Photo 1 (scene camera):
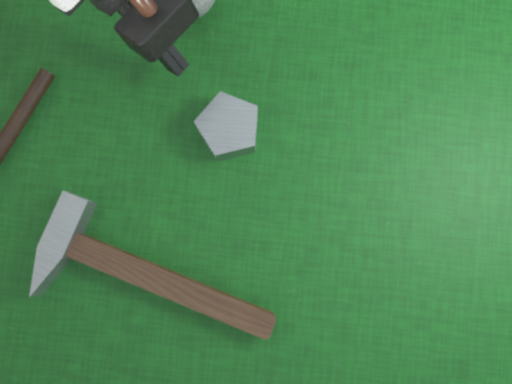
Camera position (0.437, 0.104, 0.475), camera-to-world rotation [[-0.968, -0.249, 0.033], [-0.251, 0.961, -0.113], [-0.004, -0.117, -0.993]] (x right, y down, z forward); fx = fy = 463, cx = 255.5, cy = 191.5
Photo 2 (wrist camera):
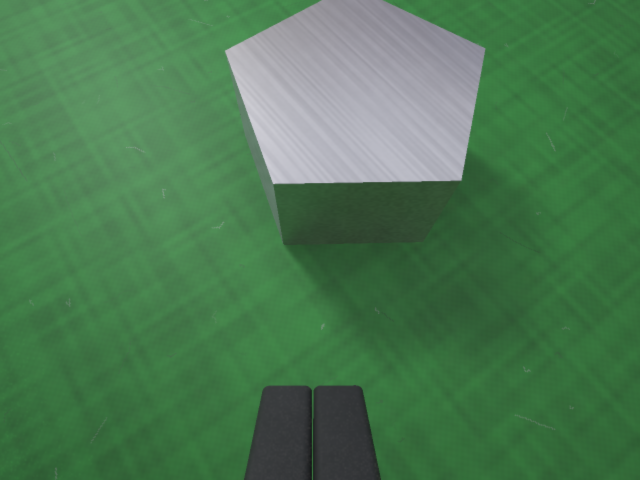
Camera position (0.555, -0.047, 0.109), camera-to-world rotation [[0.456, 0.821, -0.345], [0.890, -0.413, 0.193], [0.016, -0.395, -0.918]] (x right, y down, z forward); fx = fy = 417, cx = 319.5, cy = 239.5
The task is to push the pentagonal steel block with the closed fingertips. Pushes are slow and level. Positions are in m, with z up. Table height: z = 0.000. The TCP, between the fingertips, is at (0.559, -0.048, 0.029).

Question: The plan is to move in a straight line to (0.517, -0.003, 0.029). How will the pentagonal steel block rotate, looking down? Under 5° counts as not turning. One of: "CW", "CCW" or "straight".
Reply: CCW

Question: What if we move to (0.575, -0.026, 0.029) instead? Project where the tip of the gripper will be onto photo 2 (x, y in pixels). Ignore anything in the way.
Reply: (472, 470)

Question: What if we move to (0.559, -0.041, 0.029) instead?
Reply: (347, 422)

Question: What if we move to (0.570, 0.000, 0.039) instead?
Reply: (603, 363)
